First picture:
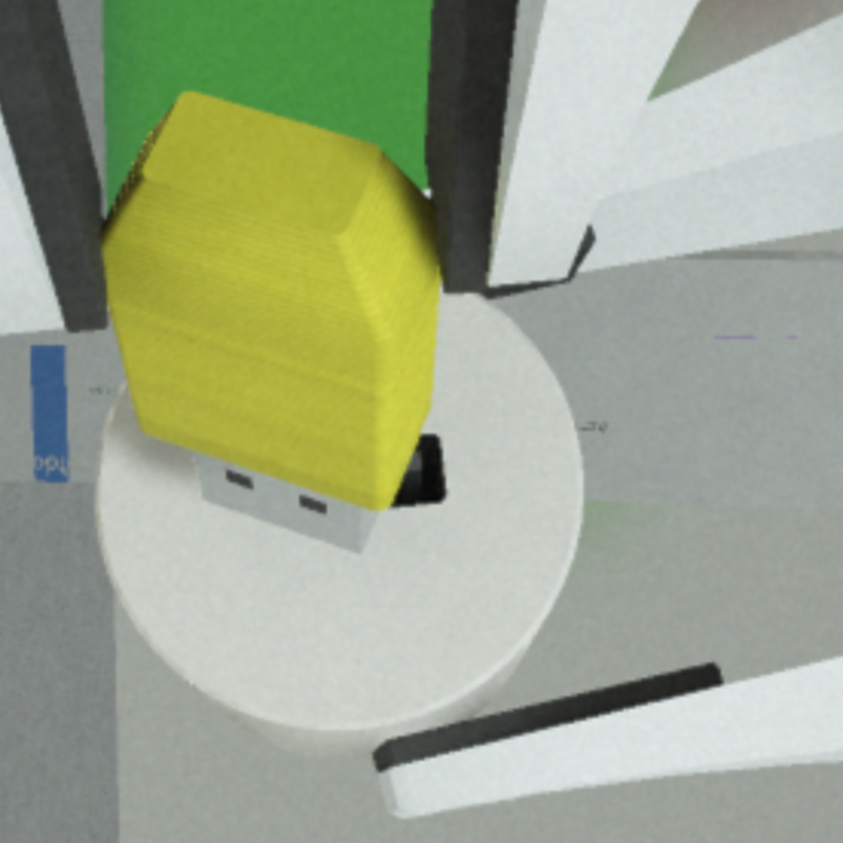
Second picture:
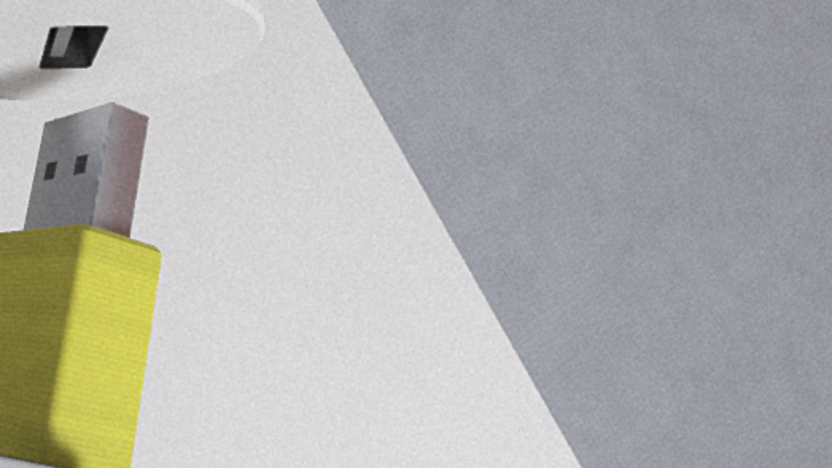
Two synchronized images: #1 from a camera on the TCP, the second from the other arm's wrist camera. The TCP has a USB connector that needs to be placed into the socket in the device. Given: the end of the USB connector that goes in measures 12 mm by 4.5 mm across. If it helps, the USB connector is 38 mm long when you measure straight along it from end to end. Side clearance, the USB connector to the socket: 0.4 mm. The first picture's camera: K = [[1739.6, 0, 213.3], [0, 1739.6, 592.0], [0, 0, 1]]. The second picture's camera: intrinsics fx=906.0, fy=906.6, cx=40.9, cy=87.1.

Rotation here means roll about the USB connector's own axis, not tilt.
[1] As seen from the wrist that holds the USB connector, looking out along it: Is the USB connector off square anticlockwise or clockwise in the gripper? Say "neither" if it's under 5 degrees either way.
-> Clockwise
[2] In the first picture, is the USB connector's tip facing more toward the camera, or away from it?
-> Away
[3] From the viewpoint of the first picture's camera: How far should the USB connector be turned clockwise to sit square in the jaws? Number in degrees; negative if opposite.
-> -27
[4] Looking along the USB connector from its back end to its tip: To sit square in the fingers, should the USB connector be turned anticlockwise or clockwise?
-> Anticlockwise
